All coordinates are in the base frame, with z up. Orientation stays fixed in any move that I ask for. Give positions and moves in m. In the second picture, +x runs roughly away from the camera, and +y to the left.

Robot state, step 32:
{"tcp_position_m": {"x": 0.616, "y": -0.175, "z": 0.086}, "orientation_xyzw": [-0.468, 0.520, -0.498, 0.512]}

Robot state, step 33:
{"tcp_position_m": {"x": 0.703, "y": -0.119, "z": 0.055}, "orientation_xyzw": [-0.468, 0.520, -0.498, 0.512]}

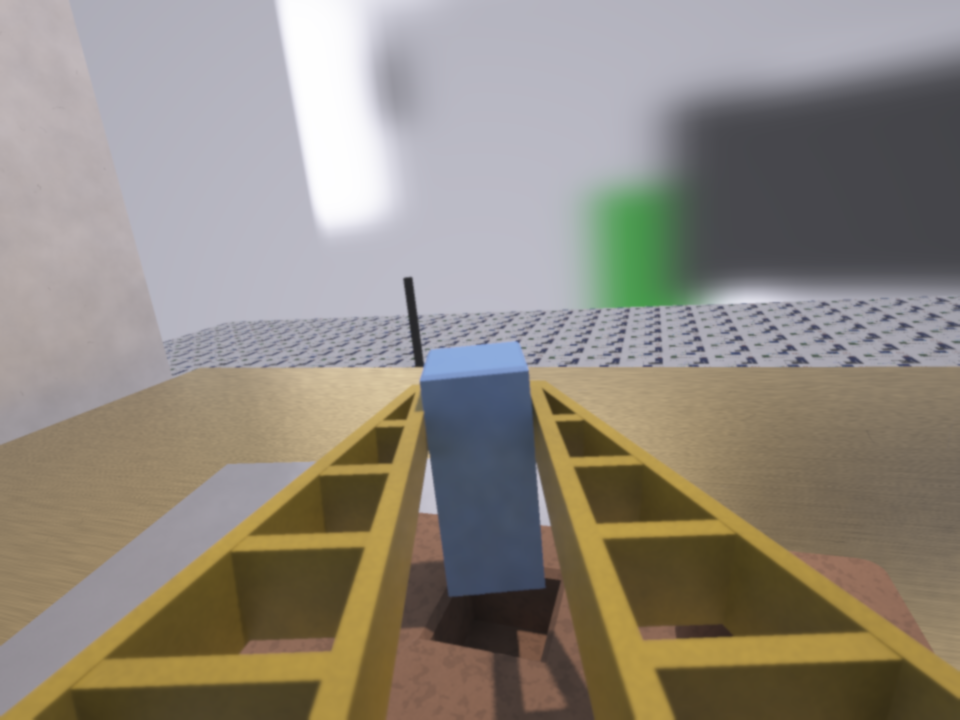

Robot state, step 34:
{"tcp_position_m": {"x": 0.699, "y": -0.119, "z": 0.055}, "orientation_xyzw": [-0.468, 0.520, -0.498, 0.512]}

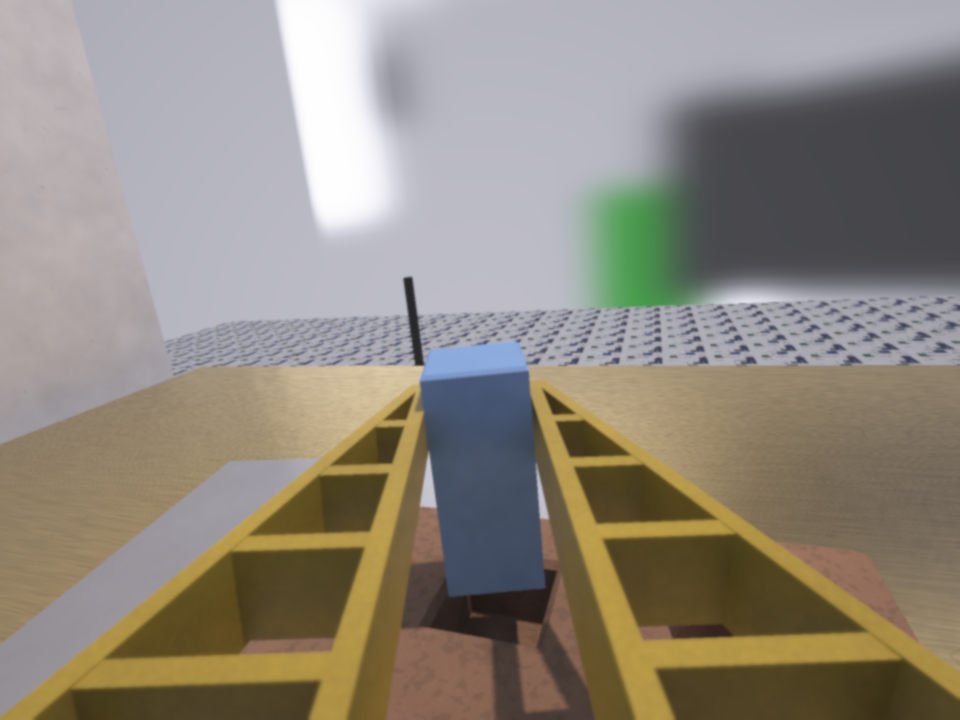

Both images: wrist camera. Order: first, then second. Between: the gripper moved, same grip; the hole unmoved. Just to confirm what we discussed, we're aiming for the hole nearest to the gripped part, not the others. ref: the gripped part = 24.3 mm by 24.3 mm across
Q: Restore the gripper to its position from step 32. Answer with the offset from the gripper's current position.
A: {"x": -0.083, "y": -0.056, "z": 0.031}
